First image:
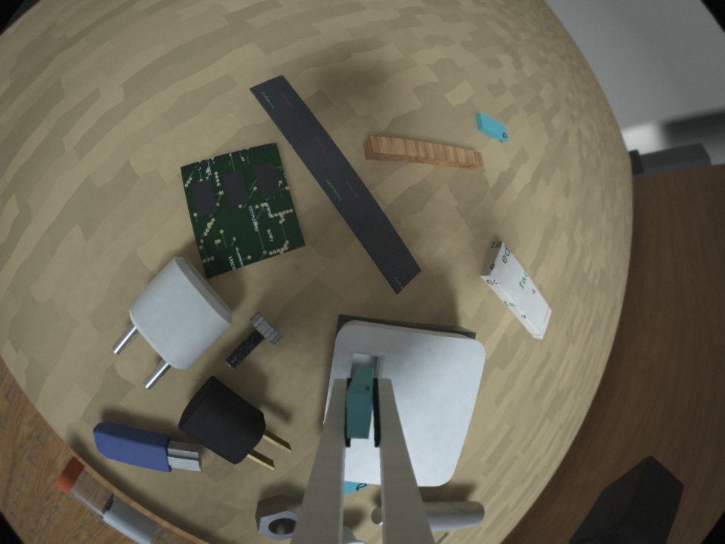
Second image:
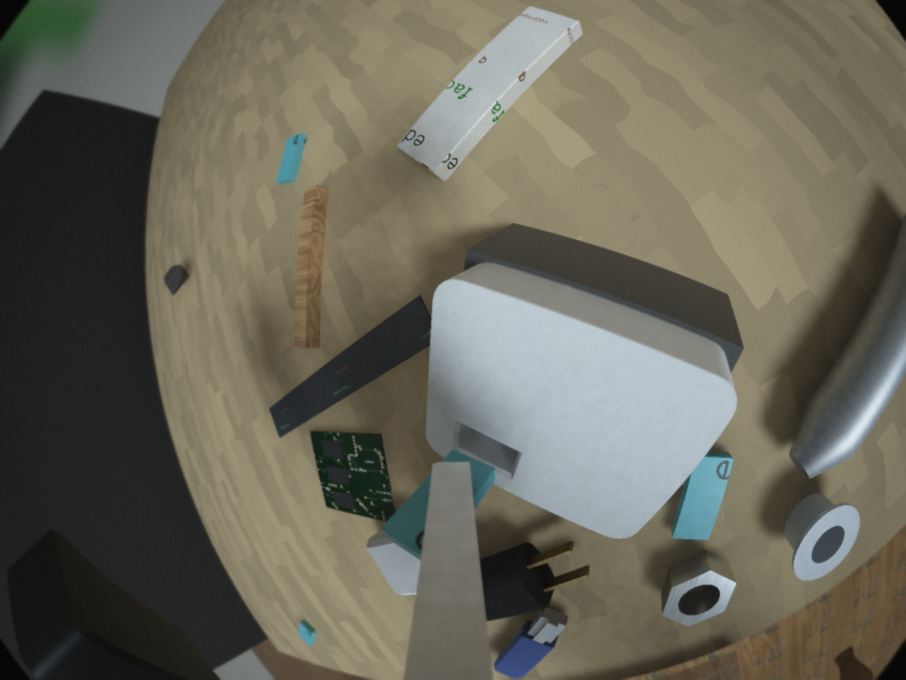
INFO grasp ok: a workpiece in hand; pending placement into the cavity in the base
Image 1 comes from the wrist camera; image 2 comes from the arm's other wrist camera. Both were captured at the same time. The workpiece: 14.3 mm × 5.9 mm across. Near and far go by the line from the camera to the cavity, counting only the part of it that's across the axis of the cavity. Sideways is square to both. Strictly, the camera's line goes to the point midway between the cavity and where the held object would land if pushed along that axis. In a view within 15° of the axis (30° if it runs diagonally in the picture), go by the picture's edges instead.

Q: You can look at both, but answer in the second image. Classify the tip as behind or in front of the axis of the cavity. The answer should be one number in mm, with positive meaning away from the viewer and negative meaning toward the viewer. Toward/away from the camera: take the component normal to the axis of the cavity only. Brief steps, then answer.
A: The second image: tip at (474, 464), cavity at (484, 451)
The first image: tip at (365, 384), cavity at (363, 378)
Let g be the gap along the axis, d the offset away from the second image's camera, and s the offset to the right in the second image
s ≈ -0.1 mm
In the second image it looks 4.8 mm out along the axis: 0.79 g + 0.61 d = 4.8
In the first image it looks 0.7 mm across the axis (right is positive): -0.91 d - 0.42 s = 0.7
Solving: g = 6.6 mm, d = -0.7 mm
So: -0.7
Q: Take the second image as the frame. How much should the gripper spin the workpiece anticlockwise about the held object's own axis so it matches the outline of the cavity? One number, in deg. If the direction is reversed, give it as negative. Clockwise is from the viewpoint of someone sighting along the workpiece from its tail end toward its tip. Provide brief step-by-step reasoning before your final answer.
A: Across its tip, its midline runs from (453, 454) to (495, 473)
Matched to the cavity, that would run from (453, 452) to (495, 475)
So it's rolled about 9° anticlockwise
So: -9
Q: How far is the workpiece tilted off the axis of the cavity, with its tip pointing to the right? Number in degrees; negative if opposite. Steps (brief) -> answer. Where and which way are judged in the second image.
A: Tip at (474, 464)
30 mm back along its center line: (409, 542)
If it were straight, that would be at (411, 540)
The difference has a component of 0.9 px to the left
At about 4.05 px/mm, that's 0.9 / 4.05 = 0.2 mm
Its tail end leans asin(0.2 / 30) = 0° that way
So: 0
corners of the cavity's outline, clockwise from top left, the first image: (353, 353), (381, 357), (373, 402), (346, 398)
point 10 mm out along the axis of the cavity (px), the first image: (364, 386)
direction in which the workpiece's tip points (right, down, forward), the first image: [0.08, 0.13, 0.99]
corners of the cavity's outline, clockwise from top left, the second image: (458, 424), (517, 453), (509, 476), (455, 448)
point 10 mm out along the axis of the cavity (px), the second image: (467, 473)
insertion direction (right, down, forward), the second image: [0.54, -0.41, 0.74]
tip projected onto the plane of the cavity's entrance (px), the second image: (485, 449)
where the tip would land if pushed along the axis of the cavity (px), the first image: (365, 379)
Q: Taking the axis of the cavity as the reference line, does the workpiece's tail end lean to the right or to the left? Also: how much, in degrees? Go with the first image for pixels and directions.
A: left, 5°
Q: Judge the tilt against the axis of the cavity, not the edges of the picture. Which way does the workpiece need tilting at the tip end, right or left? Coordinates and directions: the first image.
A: Left
